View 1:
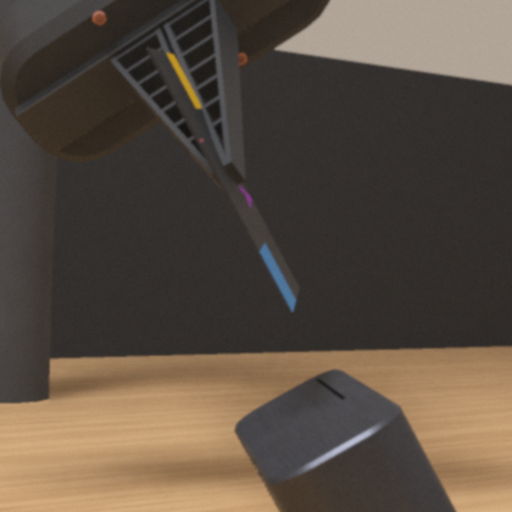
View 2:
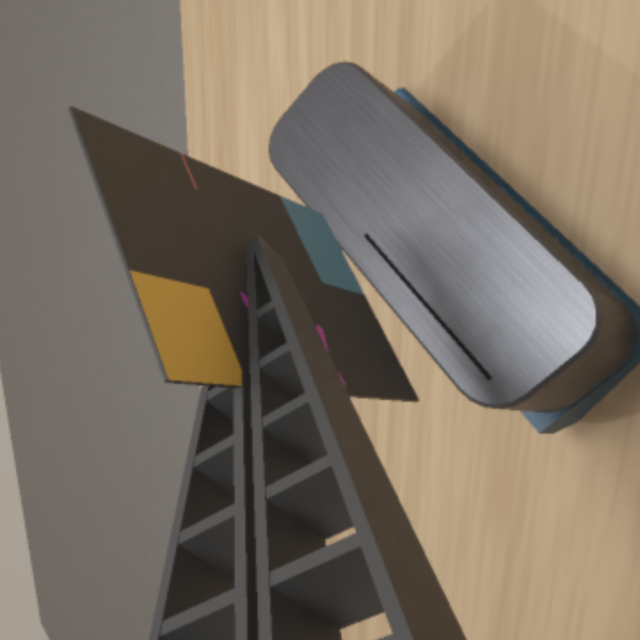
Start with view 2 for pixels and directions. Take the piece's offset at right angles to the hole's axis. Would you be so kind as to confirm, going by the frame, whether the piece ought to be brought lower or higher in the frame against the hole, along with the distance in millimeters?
Higher, 4.3 mm

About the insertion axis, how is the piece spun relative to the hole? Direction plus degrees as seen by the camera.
CW 11°

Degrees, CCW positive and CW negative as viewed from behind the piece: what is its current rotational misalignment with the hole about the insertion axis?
-11°

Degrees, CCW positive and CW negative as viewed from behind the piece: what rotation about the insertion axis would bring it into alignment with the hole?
11°
